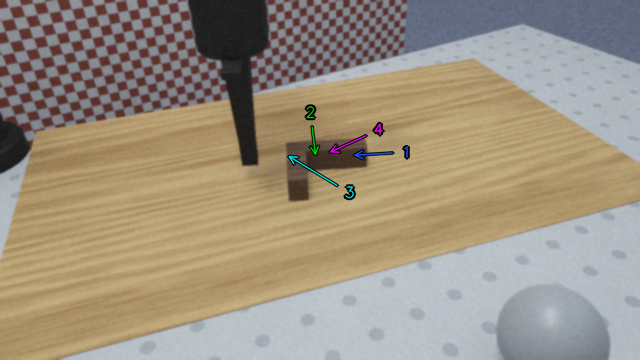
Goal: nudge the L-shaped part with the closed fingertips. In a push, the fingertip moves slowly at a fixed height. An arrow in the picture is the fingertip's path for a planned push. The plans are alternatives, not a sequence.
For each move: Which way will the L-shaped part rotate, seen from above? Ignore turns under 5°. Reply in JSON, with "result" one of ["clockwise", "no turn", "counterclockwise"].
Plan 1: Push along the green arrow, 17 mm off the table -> {"result": "no turn"}
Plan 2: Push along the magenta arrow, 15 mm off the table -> {"result": "clockwise"}
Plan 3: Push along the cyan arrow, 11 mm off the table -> {"result": "clockwise"}
